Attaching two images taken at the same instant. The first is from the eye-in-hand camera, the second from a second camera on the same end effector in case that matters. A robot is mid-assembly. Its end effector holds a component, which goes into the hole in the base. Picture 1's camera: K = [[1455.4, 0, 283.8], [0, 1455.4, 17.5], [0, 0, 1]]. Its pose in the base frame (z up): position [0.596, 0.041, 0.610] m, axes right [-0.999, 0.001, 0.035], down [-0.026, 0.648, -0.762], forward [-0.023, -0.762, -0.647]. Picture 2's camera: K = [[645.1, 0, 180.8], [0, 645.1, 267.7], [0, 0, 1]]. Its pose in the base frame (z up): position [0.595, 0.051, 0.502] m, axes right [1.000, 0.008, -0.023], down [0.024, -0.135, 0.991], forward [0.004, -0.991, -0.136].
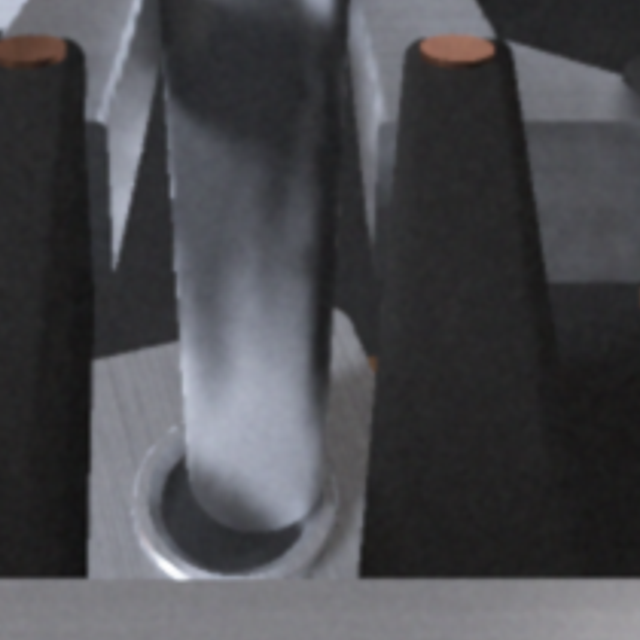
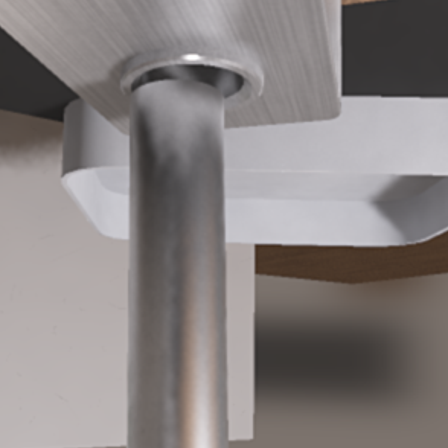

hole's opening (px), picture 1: (235, 494)
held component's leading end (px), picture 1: (257, 468)
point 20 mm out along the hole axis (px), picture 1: (238, 392)
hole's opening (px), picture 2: (191, 90)
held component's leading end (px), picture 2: (176, 100)
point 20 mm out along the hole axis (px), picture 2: (189, 206)
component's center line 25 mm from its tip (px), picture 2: (177, 241)
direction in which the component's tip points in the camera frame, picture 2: [0.00, -0.99, 0.15]
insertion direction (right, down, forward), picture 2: [0.02, -0.99, 0.14]
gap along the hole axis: 0.4 mm
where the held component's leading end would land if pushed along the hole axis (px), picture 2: (177, 97)
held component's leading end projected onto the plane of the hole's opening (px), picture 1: (257, 470)

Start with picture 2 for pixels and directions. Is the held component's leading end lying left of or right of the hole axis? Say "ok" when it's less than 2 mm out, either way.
left

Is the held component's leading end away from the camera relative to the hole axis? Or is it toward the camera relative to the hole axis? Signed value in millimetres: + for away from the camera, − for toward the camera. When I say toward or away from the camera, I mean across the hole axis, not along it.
+3.1

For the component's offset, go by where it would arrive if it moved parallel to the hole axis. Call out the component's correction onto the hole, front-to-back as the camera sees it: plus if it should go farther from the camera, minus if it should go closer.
-3.1 mm

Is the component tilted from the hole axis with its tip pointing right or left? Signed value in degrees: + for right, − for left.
-1.5
